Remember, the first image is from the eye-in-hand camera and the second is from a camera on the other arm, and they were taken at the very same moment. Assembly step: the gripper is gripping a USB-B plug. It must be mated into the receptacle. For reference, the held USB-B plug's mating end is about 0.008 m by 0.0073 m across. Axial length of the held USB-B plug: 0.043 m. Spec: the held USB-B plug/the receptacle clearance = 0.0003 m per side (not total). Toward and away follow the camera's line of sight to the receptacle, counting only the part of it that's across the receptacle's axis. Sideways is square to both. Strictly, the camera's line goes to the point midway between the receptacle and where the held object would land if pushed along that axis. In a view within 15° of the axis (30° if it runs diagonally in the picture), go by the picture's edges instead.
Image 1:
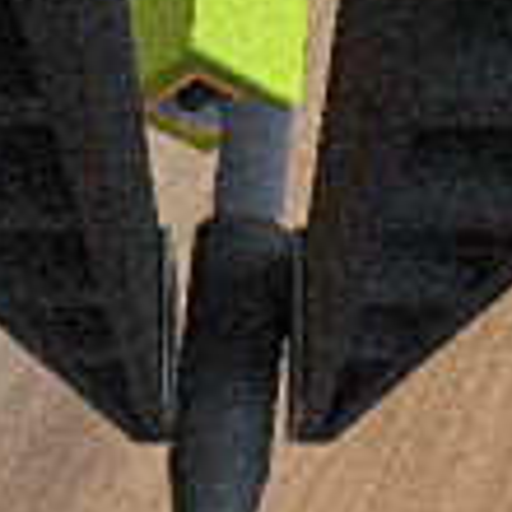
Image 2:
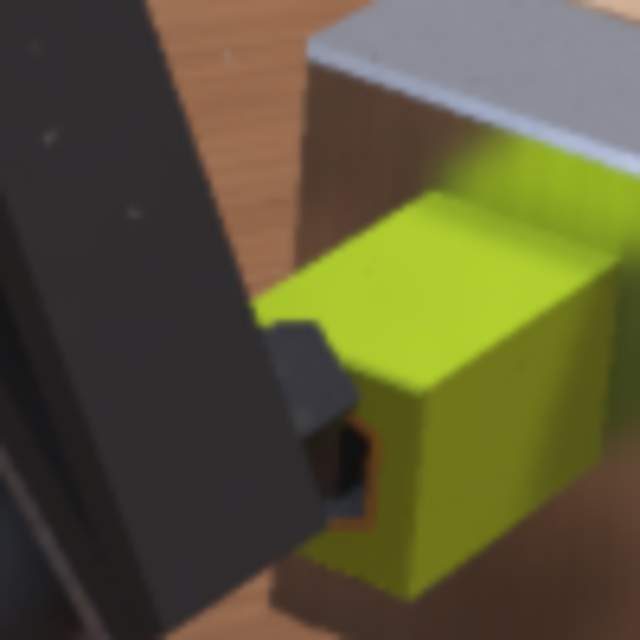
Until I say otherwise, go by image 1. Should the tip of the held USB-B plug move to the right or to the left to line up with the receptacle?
Left
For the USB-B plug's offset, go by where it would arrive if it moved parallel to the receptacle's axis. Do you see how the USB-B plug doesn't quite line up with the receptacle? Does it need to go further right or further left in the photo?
It needs to go further left.
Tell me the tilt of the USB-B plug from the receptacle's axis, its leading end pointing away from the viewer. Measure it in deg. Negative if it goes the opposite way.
-1
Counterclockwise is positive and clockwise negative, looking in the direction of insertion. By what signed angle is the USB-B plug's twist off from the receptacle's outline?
+41°
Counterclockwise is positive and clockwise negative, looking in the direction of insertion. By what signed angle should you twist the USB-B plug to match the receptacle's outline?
-41°
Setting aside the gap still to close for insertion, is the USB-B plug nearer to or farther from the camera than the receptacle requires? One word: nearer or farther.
nearer
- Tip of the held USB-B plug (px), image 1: [258, 120]
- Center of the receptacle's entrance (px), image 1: [201, 106]
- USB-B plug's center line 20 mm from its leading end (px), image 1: [236, 310]
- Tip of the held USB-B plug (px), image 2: [306, 375]
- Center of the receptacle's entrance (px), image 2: [318, 458]
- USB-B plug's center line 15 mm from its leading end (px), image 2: [157, 475]
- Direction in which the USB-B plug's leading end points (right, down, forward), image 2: [0.58, -0.37, 0.72]
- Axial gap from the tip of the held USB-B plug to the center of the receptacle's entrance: 4 mm
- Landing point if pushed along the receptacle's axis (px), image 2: [342, 352]
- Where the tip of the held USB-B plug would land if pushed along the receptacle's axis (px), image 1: [260, 81]
